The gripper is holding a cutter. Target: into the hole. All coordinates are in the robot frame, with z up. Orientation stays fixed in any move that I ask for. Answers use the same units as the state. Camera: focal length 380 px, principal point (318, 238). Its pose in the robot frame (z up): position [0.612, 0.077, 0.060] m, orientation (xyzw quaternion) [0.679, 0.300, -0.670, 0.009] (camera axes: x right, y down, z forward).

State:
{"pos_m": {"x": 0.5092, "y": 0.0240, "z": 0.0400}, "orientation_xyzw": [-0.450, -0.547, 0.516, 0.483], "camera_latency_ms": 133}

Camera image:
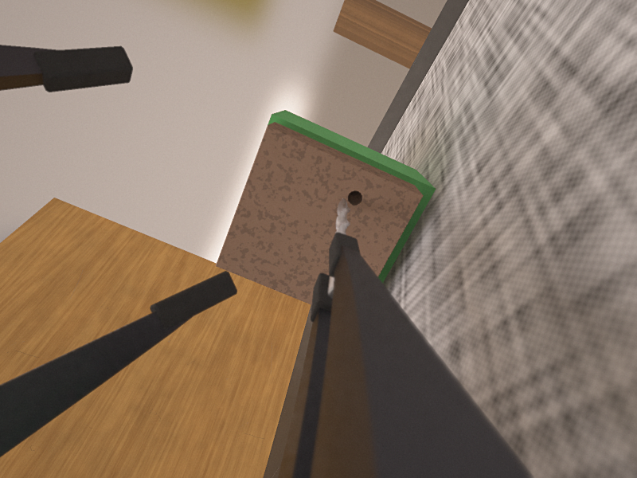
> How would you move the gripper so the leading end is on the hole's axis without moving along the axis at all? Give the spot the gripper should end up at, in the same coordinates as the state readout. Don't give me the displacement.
{"x": 0.5089, "y": 0.0279, "z": 0.0367}
